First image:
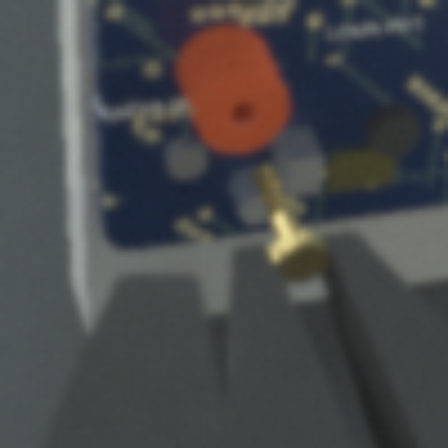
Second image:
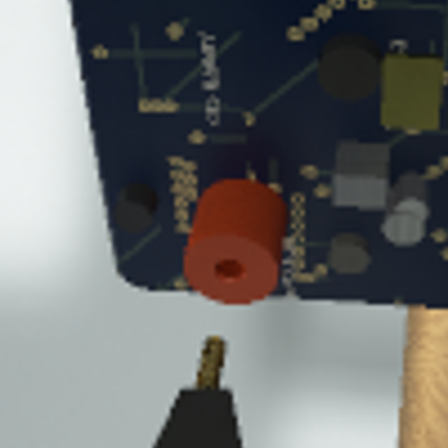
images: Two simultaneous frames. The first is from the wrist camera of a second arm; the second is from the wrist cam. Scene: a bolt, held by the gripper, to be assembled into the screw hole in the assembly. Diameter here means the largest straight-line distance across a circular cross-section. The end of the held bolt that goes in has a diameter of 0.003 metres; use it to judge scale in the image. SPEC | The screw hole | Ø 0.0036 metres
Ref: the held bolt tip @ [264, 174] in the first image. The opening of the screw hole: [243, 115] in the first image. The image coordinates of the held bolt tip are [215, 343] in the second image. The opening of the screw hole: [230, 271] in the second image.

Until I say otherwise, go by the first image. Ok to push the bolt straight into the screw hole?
Yes. It's lined up and straight, so slide it straight in.
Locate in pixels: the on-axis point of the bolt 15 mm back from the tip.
[296, 250]
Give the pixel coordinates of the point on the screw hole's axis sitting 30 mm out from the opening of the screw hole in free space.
[305, 264]
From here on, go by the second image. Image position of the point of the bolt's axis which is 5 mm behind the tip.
[209, 373]
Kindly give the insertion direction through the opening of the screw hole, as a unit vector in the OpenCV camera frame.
[0.09, -0.80, 0.59]
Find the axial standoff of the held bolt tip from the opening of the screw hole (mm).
12 mm
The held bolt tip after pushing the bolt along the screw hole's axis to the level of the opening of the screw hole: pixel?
[230, 273]
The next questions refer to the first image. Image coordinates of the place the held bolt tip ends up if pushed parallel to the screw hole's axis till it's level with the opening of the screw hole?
[240, 115]
